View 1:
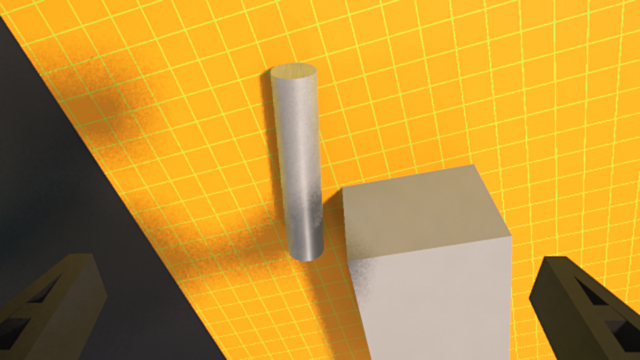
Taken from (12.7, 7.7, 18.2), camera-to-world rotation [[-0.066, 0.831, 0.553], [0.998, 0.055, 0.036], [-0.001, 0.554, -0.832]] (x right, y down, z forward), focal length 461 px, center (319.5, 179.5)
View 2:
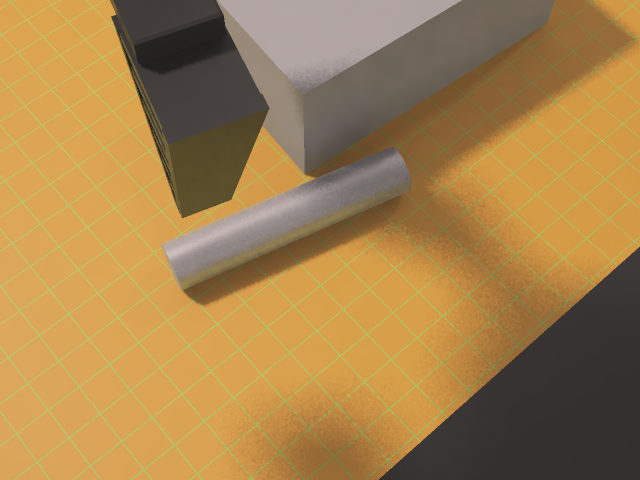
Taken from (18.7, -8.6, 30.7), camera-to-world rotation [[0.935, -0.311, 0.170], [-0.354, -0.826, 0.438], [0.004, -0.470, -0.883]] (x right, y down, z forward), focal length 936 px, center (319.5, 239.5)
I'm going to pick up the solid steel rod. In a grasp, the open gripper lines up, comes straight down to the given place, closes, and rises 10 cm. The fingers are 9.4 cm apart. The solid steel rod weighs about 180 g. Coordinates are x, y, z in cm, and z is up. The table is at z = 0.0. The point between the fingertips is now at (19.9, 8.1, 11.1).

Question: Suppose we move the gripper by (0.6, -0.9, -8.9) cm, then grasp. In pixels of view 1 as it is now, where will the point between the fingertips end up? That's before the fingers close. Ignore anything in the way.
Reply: (293, 118)

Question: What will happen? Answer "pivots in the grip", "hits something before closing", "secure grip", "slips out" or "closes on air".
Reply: closes on air
